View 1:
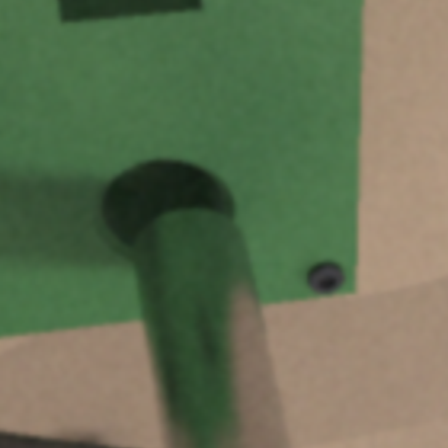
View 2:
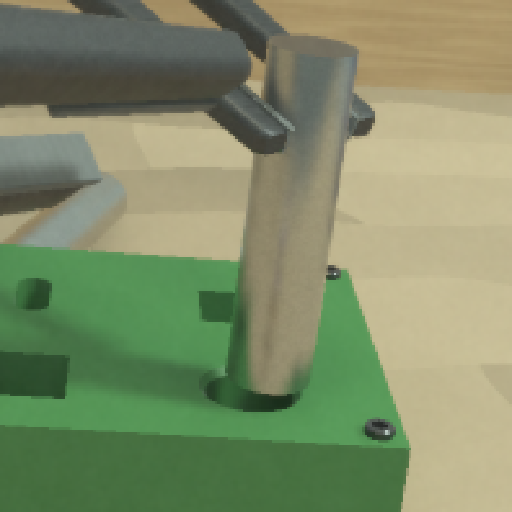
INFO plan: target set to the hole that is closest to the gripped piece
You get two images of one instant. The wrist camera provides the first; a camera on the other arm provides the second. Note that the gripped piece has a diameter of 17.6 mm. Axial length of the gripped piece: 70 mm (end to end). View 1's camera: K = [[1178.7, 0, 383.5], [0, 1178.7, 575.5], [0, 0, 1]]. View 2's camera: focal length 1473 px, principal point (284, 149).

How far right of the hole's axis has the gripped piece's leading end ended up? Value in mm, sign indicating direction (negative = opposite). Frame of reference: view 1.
3
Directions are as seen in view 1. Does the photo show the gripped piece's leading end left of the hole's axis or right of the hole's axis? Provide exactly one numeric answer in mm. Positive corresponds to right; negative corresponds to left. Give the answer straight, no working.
3
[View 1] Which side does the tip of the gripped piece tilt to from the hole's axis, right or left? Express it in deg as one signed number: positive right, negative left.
-1
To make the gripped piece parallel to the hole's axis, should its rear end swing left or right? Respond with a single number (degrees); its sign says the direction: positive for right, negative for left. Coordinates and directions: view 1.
-1
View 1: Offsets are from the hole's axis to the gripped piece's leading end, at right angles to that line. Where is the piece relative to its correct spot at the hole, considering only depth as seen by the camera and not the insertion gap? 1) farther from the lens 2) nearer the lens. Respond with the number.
1
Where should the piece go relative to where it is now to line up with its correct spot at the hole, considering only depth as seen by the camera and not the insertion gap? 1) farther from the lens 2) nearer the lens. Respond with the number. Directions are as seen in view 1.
2
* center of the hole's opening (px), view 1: (164, 214)
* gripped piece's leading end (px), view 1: (190, 253)
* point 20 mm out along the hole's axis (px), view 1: (180, 313)
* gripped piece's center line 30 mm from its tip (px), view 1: (219, 407)
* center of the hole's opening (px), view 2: (250, 388)
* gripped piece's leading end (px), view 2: (267, 374)
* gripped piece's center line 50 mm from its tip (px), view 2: (300, 143)
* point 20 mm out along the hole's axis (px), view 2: (260, 299)
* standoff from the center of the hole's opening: 5 mm
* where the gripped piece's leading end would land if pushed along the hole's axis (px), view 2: (265, 396)
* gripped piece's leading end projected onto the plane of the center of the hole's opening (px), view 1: (186, 230)
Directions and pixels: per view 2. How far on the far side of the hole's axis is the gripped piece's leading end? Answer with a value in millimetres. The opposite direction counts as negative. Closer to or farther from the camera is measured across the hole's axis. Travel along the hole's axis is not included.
-3
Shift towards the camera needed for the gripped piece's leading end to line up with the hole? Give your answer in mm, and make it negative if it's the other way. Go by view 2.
-3
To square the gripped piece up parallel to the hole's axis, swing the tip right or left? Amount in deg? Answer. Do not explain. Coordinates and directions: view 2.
right, 1°
